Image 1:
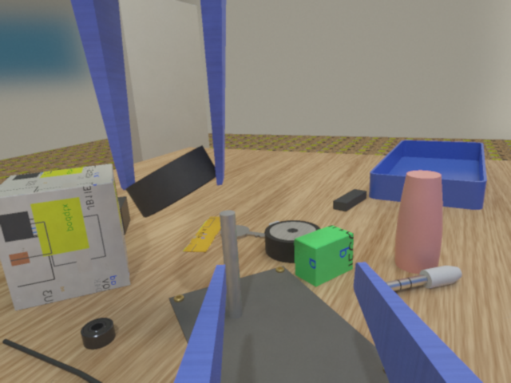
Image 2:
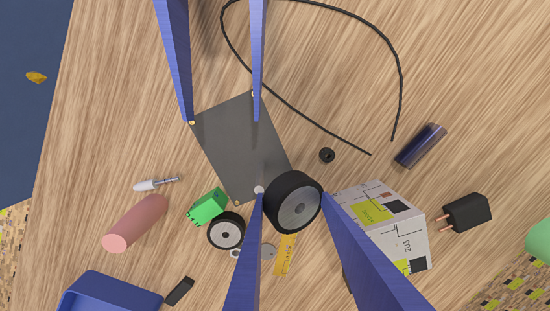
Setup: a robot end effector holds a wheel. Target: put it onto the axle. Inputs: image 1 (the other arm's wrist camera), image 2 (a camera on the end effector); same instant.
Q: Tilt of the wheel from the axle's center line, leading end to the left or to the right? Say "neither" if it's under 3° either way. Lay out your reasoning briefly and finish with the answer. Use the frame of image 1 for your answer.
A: Leading end at [182, 195]
10 mm back along its center line: [172, 179]
If it were straight, that would be at [180, 177]
The difference has a component of 8.2 px to the left
At about 1.93 px/mm, that's 8.2 / 1.93 = 4.2 mm
Its back end leans asin(4.2 / 10) = 25° that way, so its leading end points to the right
Final answer: right
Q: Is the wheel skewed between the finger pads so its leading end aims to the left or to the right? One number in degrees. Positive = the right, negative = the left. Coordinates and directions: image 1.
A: +27
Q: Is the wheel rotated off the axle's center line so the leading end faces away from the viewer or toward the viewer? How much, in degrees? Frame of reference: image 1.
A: 12° toward
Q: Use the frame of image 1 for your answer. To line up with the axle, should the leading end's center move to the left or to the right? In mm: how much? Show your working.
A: Leading end at [182, 195], axle at [227, 213]
Gap along the axis ≈ 11.6 mm
Pushed straight on, it lands at [184, 215]
Its miss has a component of 42.6 px to the left
Scale that way ≈ 1.85 px/mm
Offset = 42.6 / 1.85 = 23.0 mm
Final answer: 23.0 mm right
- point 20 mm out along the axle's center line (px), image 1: [224, 177]
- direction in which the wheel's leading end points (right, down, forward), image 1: [0.49, 0.86, 0.15]
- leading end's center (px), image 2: [287, 195]
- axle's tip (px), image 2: [259, 190]
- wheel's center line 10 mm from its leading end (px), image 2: [294, 202]
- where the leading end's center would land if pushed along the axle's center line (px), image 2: [285, 188]
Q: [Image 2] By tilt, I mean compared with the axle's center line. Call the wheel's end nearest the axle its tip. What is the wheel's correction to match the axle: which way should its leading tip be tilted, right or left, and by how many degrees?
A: Right, 26 degrees
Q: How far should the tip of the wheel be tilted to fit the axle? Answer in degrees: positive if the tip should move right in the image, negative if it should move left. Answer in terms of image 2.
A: +26°
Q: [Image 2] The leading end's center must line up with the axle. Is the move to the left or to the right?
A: left
